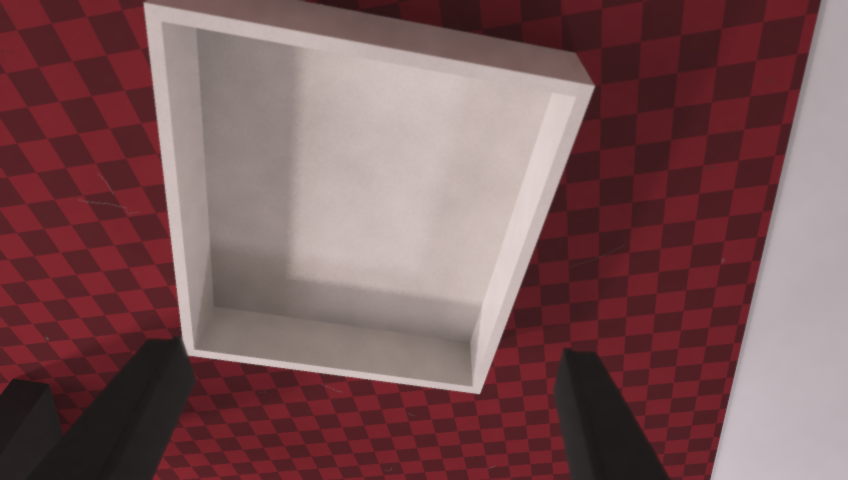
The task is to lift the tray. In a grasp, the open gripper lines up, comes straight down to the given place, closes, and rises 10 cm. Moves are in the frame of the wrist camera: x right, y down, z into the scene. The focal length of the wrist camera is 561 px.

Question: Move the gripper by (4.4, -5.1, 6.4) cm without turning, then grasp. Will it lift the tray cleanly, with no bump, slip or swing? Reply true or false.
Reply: true

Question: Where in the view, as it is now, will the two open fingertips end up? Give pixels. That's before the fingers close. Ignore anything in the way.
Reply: (416, 152) and (650, 158)
